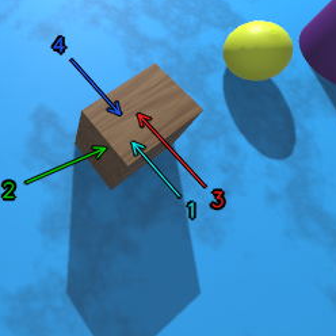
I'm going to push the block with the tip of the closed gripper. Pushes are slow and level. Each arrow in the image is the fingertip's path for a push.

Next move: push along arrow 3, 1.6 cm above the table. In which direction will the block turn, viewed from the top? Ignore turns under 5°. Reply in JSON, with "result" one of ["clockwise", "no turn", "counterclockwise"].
{"result": "counterclockwise"}
